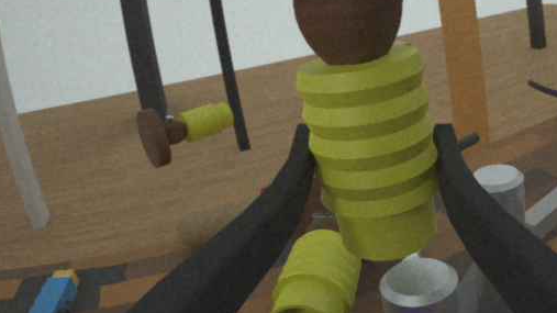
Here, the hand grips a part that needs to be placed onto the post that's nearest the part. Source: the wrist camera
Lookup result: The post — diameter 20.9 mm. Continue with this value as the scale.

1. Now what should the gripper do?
Move the part 5.6 mm right and 8.0 mm closer to the camera. Then slide it straight on.

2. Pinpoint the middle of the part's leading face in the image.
(389, 233)

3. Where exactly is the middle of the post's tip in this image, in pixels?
(417, 276)

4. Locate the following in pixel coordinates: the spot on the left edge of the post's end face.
(386, 280)

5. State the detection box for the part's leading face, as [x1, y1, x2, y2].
[342, 210, 437, 261]

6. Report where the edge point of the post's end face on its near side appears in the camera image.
(421, 295)

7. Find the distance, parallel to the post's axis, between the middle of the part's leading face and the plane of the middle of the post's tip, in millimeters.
9.9 mm

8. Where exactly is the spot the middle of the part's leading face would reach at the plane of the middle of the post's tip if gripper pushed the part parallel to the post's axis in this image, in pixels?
(394, 262)
